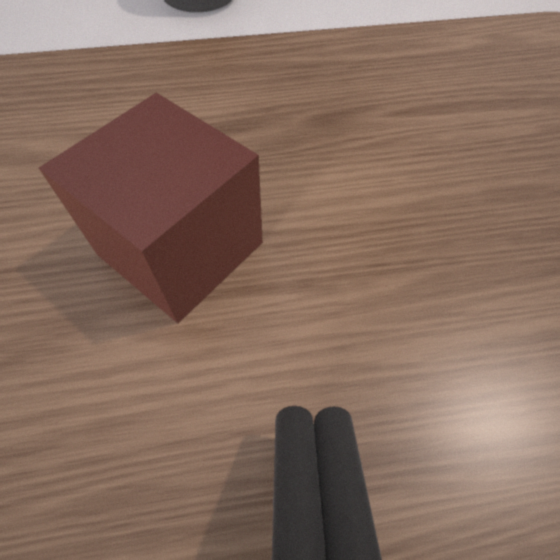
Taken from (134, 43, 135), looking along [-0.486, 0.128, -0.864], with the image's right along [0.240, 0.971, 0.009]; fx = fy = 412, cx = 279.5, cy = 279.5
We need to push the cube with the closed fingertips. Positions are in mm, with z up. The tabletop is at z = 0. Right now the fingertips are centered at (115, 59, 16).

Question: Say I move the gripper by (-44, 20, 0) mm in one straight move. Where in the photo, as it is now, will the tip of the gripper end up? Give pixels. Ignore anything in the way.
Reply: (334, 276)

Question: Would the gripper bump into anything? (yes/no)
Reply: no

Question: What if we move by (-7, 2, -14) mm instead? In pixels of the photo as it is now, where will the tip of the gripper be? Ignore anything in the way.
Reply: (310, 409)
